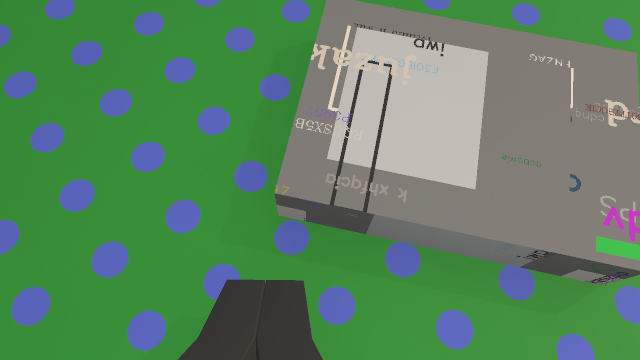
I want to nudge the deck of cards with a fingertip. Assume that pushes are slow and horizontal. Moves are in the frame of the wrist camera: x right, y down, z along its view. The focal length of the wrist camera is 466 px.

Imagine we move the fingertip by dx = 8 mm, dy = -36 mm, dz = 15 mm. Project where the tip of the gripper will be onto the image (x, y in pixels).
(303, 147)

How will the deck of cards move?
It slides, and turns clockwise by about 15° (seen from above).

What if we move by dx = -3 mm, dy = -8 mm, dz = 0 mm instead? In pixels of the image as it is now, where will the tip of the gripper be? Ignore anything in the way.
(254, 262)

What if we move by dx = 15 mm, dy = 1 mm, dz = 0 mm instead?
(331, 299)
